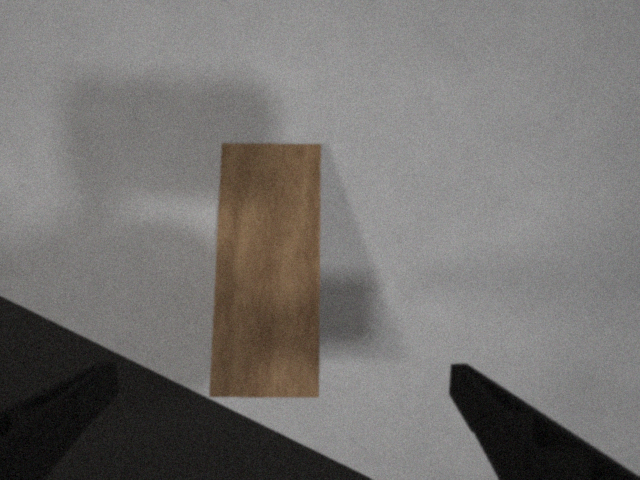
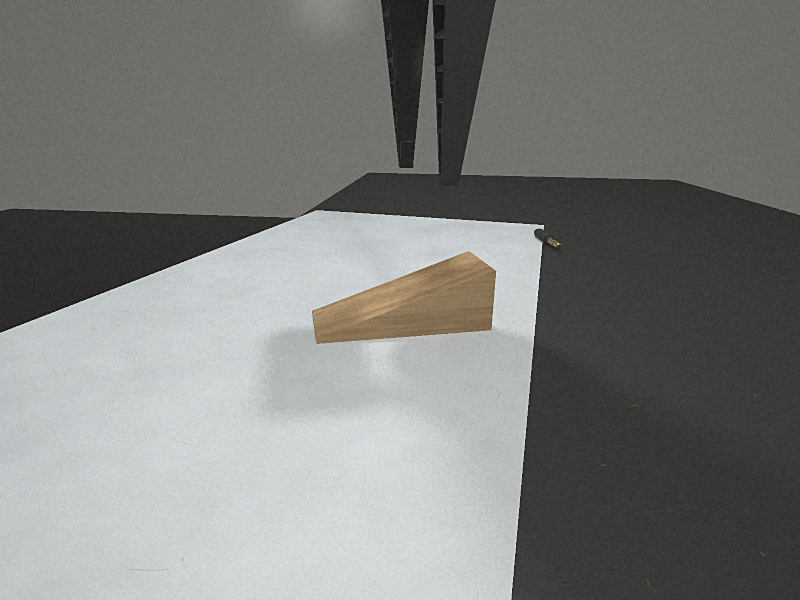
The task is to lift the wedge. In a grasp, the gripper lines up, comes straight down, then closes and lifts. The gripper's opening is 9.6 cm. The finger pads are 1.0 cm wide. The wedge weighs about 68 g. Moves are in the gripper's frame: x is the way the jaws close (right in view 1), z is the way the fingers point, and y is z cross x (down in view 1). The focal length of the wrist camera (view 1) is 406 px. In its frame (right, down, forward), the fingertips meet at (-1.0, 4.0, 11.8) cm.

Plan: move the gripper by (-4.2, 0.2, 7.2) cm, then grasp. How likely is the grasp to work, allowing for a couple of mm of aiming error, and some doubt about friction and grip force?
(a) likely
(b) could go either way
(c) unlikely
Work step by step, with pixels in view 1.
Open fingertips: (102, 304) and (309, 305)
Their height above the table: 2.1 cm
Way in: a finger hits the wedge at (311, 322).
Answer: c
